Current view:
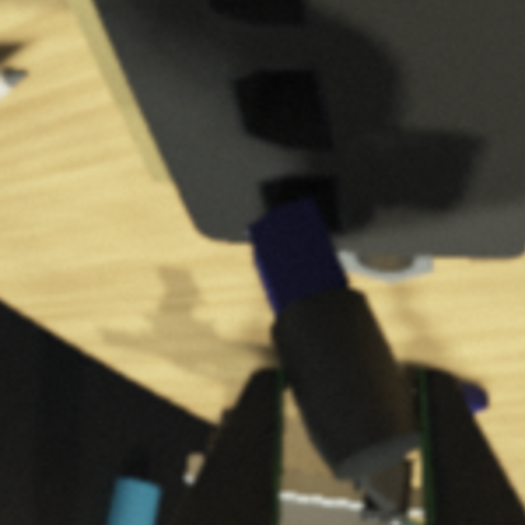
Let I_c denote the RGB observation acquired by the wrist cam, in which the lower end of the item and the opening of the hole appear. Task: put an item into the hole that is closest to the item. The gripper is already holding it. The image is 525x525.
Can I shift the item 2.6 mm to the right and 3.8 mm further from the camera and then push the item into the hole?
Not yet. That move goes the wrong way. Tilt the item's tail end 28° to the left and 8° further from the camera, pivoting on its tip. Twist it 6° anticlockwise, as seen from its tail end. Move the item 2.6 mm to the right and 3.8 mm nearer to the camera. Then slide it straight in.
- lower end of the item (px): (280, 234)
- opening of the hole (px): (302, 205)
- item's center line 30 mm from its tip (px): (353, 402)
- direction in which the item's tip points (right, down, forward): [-0.37, -0.70, 0.61]
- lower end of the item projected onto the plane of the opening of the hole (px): (284, 214)
